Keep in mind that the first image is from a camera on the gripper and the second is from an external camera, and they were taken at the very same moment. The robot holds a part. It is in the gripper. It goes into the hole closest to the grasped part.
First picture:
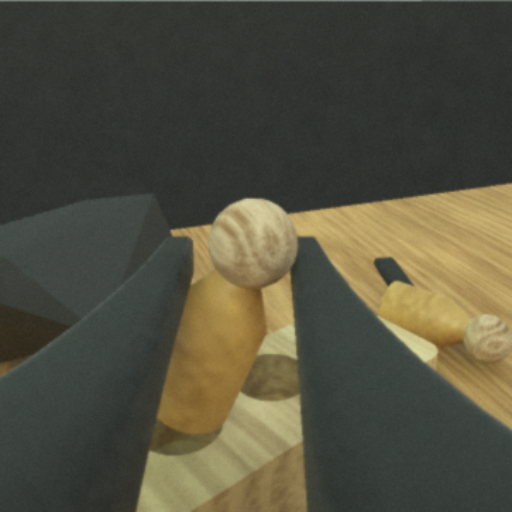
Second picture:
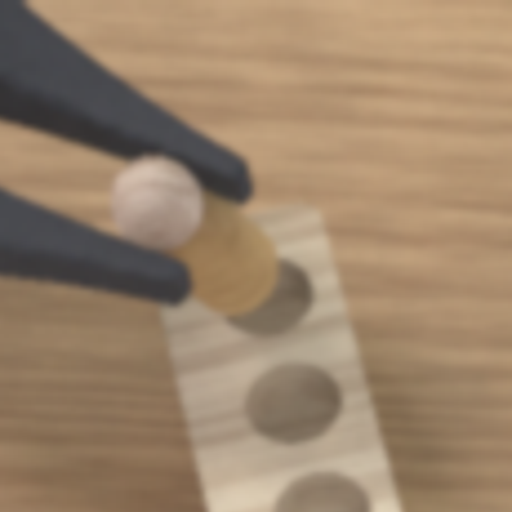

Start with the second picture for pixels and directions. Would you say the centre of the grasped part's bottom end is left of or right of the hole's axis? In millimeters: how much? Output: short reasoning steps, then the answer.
Bottom at (235, 269), hole at (266, 296)
Gap along the axis ≈ 9.4 mm
Pushed straight in, it lands at (242, 297)
Its miss has a component of 23.0 px left
Scale that way ≈ 5.04 px/mm
Offset = 23.0 / 5.04 = 4.6 mm
=> 4.6 mm left
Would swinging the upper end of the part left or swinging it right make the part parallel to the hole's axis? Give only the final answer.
right
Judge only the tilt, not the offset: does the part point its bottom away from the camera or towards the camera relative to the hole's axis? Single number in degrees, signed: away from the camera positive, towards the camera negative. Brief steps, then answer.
Bottom at (235, 269)
30 mm back along its center line: (175, 219)
If it were straight, that would be at (210, 172)
The difference has a component of 31.0 px towards the camera
At about 4.34 px/mm, that's 31.0 / 4.34 = 7.1 mm
Its upper end leans asin(7.1 / 30) = 14° that way, so its bottom points away from the camera
=> 14
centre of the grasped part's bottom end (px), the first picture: (186, 399)
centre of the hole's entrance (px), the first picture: (180, 423)
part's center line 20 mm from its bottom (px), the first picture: (219, 323)
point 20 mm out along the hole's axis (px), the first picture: (176, 343)
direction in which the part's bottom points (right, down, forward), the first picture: [-0.37, 0.87, 0.32]
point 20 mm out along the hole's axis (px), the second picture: (250, 234)
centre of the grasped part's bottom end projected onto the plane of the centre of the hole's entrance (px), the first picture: (188, 436)
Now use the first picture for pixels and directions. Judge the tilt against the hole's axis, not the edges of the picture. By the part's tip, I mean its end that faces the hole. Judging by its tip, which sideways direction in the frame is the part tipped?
Left
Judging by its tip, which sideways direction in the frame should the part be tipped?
Right
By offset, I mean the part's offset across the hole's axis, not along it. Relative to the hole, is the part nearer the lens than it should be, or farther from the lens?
Nearer
